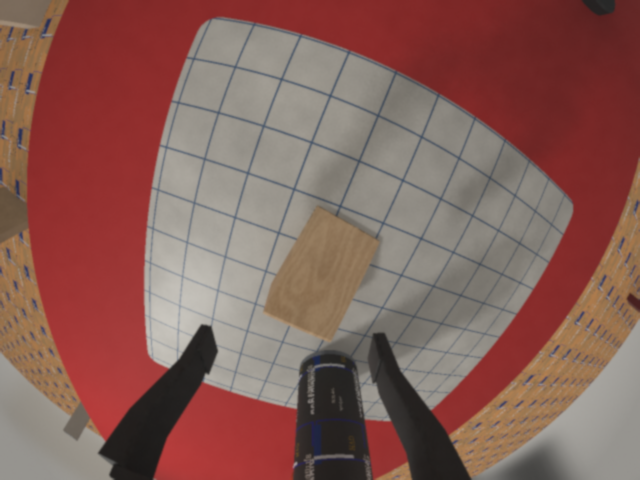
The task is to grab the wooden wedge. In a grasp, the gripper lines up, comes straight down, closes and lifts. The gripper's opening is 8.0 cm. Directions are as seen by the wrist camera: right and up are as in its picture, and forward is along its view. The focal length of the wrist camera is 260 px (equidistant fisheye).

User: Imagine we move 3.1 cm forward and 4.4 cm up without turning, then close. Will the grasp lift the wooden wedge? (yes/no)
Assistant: no
